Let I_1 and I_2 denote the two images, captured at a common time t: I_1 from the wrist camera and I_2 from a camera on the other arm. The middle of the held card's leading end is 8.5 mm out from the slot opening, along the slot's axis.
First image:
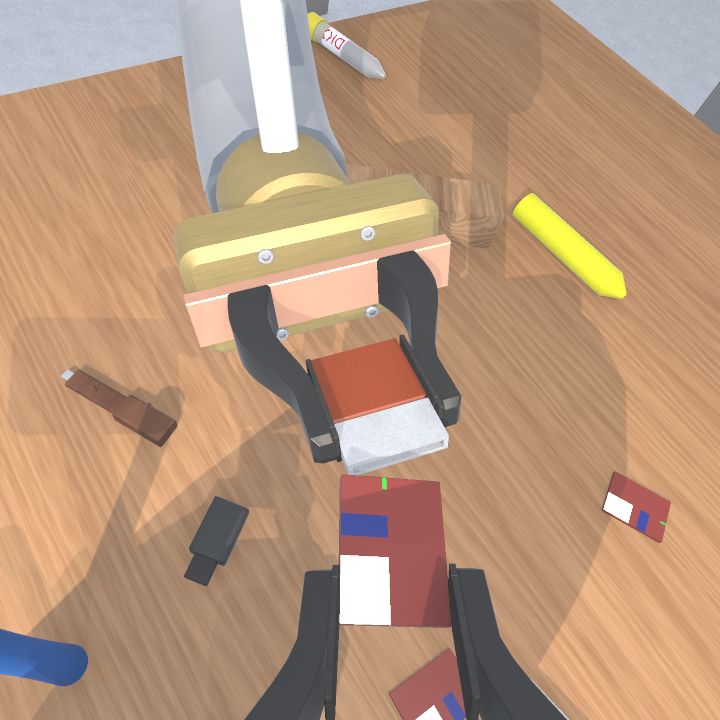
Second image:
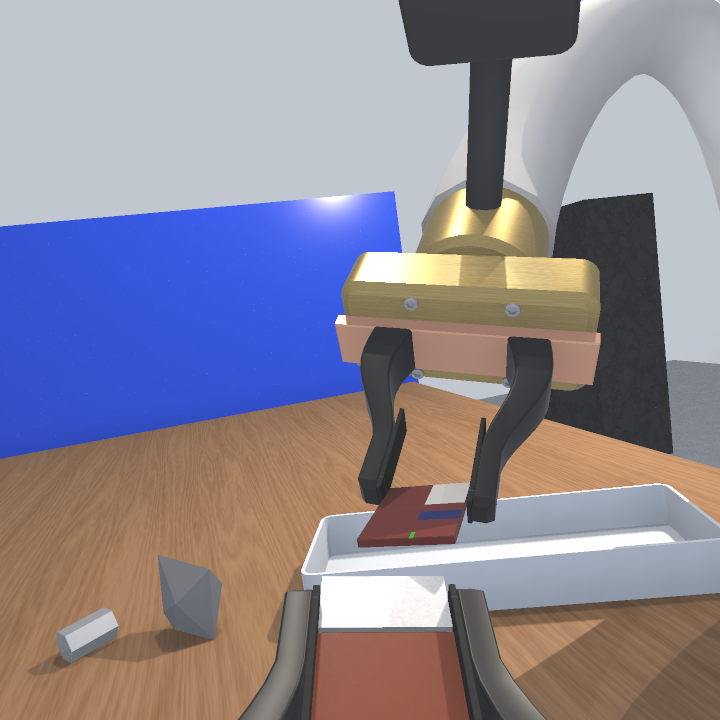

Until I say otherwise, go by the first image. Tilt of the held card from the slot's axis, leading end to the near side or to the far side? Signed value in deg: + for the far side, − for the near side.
-8
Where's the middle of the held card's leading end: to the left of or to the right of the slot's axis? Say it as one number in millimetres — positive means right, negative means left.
-4.2
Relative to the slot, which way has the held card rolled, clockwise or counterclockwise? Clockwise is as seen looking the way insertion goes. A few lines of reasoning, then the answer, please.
Across its leading end, its midline runs from (340, 475) to (438, 482)
Matched to the slot, that would run from (339, 479) to (440, 478)
So it's rolled about 14° clockwise
Answer: clockwise
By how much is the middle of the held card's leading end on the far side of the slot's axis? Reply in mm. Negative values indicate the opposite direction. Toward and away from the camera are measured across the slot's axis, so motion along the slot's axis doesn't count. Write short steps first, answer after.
The first image: leading end at (390, 479), slot at (399, 456)
The second image: leading end at (404, 542), slot at (382, 585)
Let g be the gap along the axis, d the offset away from the first image's camera, and s the offset to the right in the first image
s ≈ -4.2 mm
In the first image it looks 4.0 mm out along the axis: 0.84 g + 0.54 d + 0.01 s = 4.0
In the second image it looks 9.2 mm out along the axis: 0.71 g - 0.68 d + 0.19 s = 9.2
Solving: g = 8.5 mm, d = -5.8 mm
Answer: -5.8
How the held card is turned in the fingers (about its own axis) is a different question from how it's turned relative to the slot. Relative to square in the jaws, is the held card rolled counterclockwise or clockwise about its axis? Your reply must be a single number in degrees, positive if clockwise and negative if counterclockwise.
14
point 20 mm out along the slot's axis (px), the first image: (429, 523)
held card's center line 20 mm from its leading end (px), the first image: (393, 566)
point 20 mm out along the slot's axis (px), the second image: (379, 526)
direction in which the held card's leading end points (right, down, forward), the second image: [-0.31, 0.19, -0.93]
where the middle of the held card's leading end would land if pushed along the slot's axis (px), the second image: (407, 568)
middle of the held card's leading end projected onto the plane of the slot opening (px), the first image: (378, 451)
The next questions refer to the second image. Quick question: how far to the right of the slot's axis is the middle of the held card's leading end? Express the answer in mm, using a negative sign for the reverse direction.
5.7
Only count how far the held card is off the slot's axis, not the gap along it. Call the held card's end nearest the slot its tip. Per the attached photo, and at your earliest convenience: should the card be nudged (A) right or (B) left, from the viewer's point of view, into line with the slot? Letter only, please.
B
